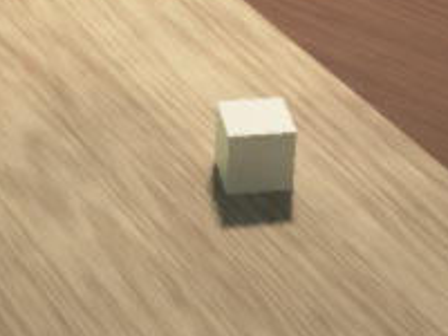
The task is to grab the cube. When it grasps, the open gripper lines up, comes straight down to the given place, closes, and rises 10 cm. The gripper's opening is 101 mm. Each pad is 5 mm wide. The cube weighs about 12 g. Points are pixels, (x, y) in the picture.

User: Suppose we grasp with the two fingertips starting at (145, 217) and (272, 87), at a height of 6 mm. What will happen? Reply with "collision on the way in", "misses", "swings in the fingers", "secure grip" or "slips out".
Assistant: slips out
